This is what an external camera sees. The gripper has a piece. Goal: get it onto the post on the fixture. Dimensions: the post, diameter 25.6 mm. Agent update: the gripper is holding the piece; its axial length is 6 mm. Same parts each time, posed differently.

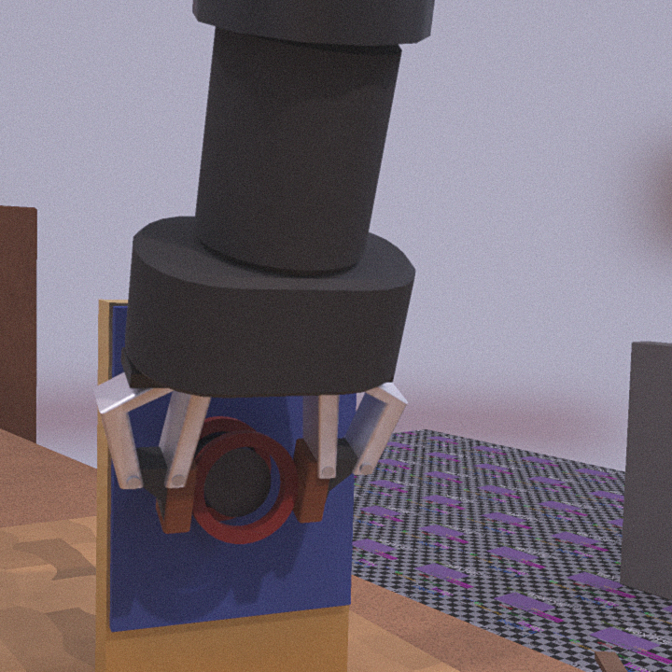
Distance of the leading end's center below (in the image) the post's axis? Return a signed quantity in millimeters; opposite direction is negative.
0.0

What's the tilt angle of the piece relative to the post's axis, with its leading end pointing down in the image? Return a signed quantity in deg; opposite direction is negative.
0
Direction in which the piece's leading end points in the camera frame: [-0.37, -0.08, 0.93]
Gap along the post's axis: 3.2 mm

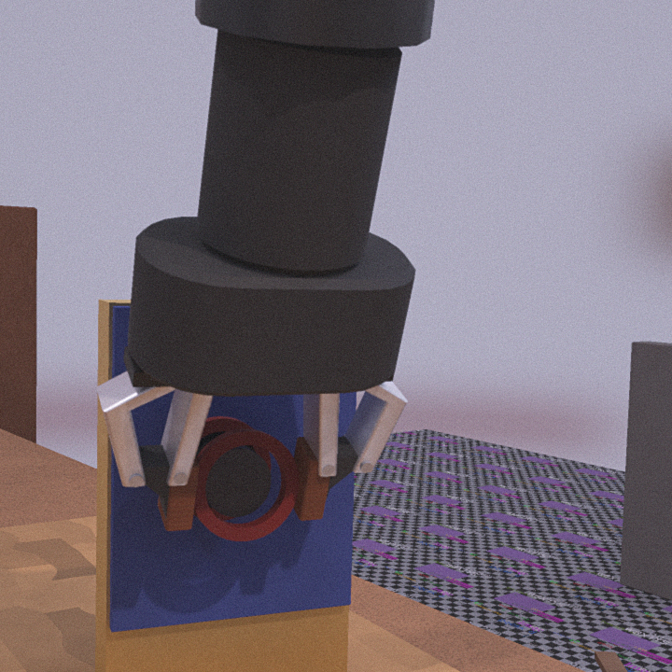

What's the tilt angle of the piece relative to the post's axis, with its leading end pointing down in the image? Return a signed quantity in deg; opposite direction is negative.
0
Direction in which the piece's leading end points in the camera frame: [-0.37, -0.08, 0.92]
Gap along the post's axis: 0.2 mm

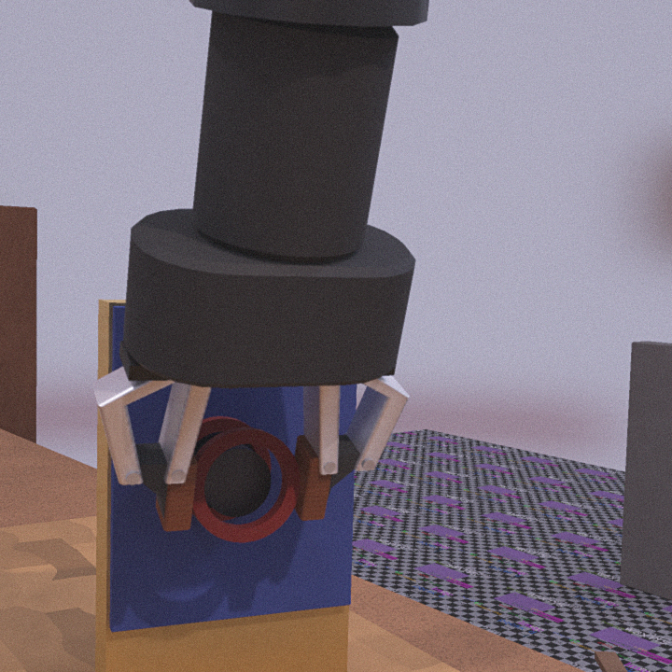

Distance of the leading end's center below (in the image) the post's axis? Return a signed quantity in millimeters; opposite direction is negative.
-1.9

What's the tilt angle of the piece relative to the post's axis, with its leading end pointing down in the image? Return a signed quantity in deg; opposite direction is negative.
0
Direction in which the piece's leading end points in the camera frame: [-0.37, -0.07, 0.93]
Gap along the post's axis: 7.7 mm

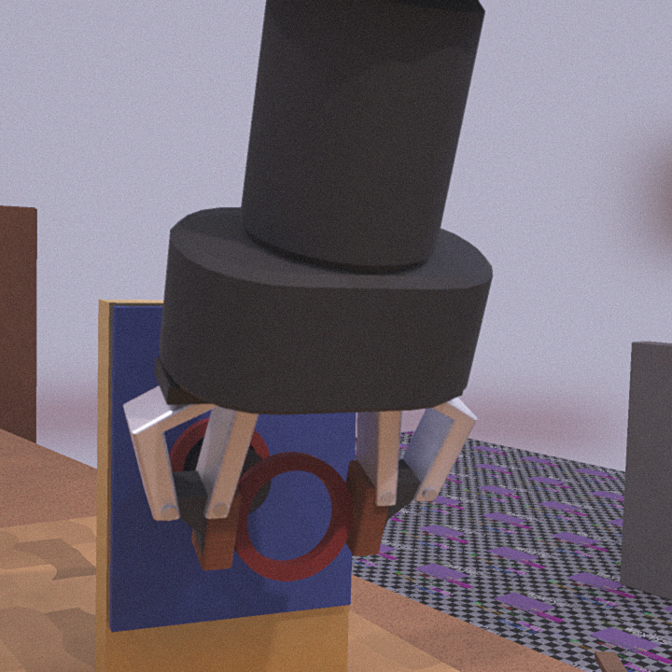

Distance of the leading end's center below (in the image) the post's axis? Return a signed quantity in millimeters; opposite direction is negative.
-0.8

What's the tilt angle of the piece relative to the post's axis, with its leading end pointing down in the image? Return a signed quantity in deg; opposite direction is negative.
0
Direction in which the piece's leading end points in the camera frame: [-0.37, -0.08, 0.92]
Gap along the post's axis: 49.7 mm
